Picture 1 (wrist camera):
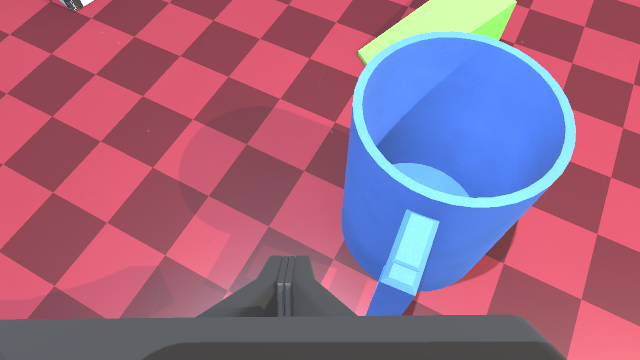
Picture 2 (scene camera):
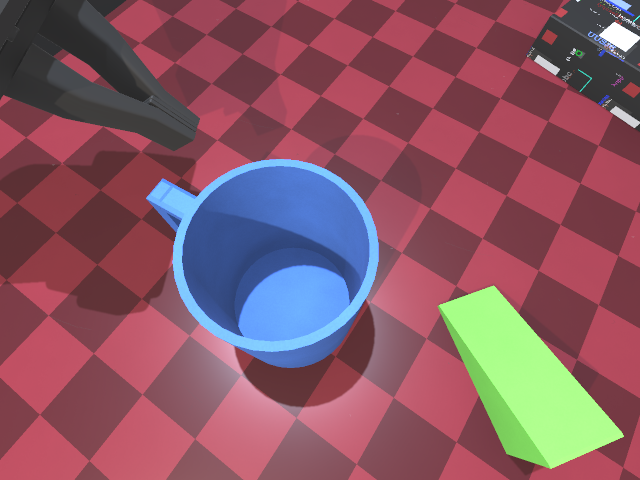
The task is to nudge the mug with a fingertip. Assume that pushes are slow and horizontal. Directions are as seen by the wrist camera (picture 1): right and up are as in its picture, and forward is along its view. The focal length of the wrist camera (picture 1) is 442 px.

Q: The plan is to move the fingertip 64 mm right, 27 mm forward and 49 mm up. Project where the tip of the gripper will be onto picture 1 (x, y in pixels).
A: (455, 142)

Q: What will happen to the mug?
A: It slides along with almost no turn.
